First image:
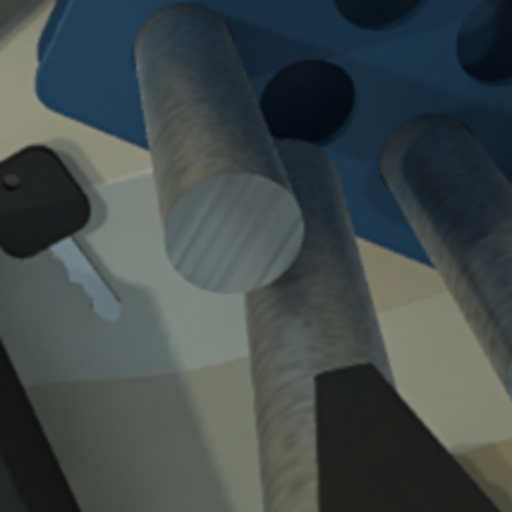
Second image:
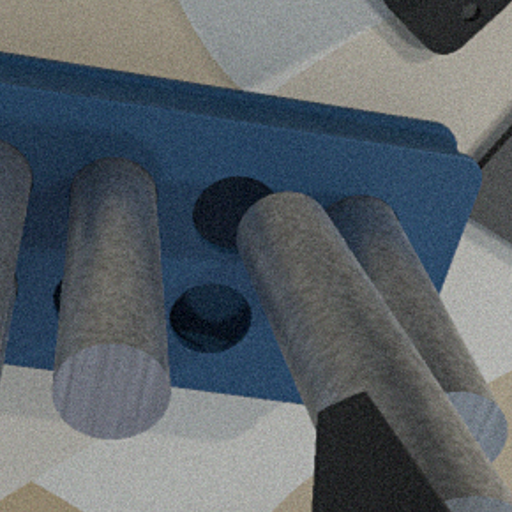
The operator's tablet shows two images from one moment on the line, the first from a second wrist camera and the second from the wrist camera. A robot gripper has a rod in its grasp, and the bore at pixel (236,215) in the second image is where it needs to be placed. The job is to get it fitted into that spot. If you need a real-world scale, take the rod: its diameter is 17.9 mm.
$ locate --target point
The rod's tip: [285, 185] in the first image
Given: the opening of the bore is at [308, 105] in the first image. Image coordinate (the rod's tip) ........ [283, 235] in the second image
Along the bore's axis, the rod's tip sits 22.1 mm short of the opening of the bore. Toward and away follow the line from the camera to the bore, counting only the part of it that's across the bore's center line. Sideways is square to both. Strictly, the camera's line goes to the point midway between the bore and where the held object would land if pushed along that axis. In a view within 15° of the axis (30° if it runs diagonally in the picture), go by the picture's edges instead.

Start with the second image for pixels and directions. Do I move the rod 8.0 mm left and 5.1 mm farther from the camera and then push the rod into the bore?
No. Tilt the rod's rear end 5° left, pivoting on its tip. Then make that move, and guide it straight in.
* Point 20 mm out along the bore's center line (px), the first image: [331, 152]
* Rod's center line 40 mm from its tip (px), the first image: [310, 323]
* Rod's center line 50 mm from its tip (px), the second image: [364, 385]
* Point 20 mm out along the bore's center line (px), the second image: [247, 262]
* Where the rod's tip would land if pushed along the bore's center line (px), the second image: [267, 185]
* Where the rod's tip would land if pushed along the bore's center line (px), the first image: [264, 132]

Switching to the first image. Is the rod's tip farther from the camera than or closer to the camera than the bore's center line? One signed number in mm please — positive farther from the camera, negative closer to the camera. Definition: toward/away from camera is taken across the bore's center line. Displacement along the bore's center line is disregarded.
+1.3

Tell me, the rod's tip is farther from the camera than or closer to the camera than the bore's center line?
Farther
